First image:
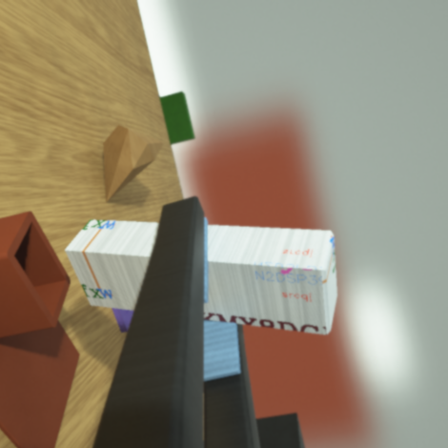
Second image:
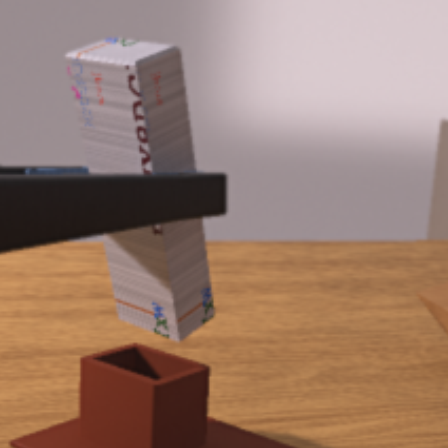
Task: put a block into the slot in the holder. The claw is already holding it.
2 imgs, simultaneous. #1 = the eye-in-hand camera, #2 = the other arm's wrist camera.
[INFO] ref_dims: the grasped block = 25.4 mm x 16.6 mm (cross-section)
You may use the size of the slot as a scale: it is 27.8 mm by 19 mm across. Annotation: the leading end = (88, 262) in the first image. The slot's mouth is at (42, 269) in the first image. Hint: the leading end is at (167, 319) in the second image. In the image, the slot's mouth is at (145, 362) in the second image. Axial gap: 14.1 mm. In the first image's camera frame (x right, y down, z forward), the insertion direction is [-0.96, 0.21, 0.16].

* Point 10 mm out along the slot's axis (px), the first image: (69, 263)
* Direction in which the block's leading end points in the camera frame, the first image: [-0.92, -0.05, 0.38]
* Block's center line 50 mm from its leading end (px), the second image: (142, 171)
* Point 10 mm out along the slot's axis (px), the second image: (146, 332)
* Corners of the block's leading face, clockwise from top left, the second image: (123, 321), (155, 299), (211, 318), (179, 342)
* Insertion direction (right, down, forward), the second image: [-0.07, 0.97, 0.24]
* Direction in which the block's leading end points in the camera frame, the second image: [0.08, 0.85, 0.53]
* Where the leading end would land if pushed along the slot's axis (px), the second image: (165, 362)
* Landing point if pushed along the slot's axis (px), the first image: (51, 270)
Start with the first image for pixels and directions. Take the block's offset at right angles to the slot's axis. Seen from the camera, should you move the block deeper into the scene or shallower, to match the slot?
Shallower
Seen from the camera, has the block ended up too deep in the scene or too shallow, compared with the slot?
Too deep
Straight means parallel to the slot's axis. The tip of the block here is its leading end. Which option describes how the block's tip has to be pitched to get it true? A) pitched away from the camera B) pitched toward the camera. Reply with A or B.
B
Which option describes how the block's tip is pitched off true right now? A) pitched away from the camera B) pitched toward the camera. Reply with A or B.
A
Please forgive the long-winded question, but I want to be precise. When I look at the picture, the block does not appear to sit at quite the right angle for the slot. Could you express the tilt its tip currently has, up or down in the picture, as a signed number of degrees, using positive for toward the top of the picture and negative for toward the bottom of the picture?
+14°
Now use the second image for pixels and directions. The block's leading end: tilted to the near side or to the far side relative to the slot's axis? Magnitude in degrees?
Far side, 17°
